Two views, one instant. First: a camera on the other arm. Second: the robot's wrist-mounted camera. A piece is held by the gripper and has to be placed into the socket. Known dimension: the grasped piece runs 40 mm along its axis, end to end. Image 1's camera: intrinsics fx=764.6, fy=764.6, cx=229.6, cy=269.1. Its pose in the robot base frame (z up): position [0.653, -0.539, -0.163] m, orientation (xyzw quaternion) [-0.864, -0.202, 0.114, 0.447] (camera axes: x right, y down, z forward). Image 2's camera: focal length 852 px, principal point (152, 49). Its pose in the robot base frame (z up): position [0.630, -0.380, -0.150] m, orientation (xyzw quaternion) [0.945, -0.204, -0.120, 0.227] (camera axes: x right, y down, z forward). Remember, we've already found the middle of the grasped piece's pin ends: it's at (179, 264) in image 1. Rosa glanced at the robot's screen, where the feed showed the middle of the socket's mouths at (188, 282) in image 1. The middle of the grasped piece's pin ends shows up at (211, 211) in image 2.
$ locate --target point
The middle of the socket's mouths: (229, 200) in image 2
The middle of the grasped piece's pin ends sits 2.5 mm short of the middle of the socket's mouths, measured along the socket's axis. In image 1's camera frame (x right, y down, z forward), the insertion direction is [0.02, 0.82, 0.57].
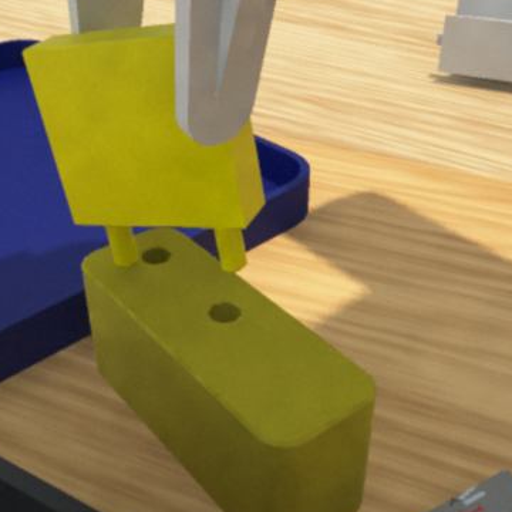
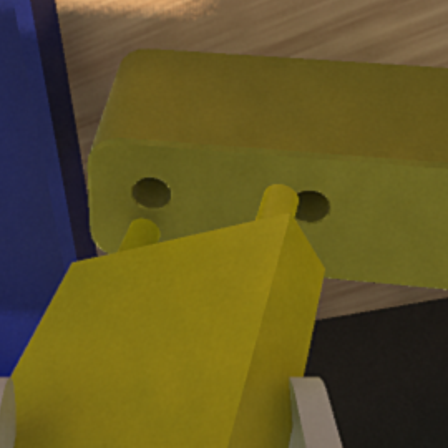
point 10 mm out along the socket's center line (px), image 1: (185, 234)
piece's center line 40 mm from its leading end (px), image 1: (125, 36)
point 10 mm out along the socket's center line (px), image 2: (225, 251)
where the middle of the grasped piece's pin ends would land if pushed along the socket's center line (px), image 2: (212, 200)
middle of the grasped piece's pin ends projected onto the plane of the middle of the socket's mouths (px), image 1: (180, 276)
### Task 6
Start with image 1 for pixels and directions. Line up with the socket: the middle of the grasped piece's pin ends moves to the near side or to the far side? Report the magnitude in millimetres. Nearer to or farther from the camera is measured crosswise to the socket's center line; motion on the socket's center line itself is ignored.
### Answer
near side, 1.9 mm
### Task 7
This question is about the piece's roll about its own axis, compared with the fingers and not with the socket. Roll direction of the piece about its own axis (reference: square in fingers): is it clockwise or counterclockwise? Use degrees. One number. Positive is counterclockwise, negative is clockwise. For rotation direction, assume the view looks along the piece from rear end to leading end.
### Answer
32
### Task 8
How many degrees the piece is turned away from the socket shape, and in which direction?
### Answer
31° counterclockwise
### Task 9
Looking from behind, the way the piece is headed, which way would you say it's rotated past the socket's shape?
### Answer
Counterclockwise.
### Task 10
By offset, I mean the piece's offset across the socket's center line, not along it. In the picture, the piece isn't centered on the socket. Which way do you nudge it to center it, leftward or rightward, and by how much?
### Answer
Rightward, 1.4 mm
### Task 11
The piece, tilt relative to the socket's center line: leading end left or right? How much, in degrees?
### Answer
right, 9 degrees
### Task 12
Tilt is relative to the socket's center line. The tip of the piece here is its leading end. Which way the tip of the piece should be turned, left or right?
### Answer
It should be turned to the left.
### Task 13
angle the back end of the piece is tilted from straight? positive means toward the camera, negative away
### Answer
-7°
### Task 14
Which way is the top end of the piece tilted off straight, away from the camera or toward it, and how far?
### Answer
Away from the camera, 7 degrees
